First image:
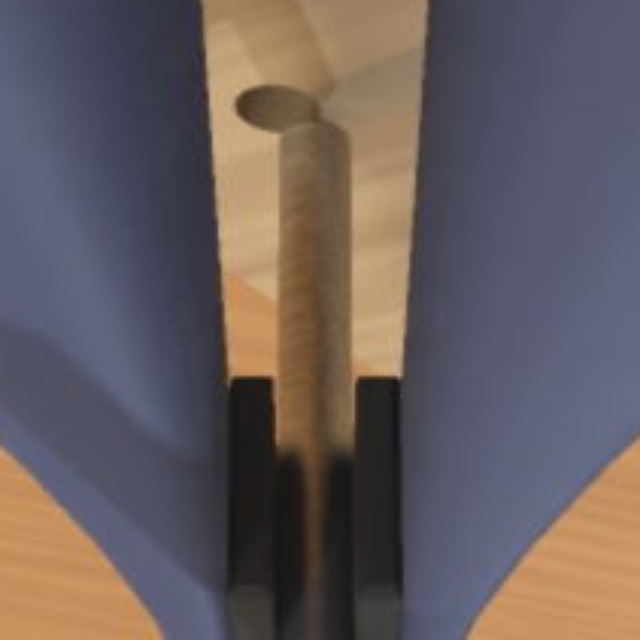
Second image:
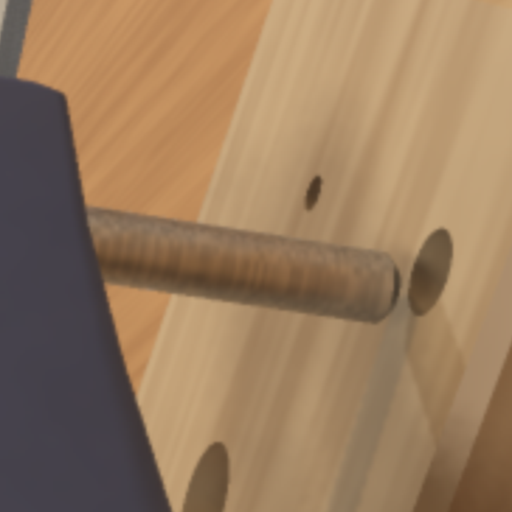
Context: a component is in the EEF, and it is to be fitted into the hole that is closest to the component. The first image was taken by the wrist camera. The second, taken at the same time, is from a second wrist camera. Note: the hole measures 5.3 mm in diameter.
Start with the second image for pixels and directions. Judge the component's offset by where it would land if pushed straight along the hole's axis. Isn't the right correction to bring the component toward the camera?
Yes
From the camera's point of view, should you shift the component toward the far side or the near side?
The near side
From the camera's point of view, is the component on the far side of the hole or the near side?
The far side
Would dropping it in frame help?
No
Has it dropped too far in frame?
Yes
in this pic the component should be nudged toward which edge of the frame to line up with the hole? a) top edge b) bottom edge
a
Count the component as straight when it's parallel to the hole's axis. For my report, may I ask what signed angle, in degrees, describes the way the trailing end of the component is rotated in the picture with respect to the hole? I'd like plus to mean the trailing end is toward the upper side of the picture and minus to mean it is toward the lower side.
-7°
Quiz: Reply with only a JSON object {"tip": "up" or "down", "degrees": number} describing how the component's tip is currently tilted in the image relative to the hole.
{"tip": "up", "degrees": 7}
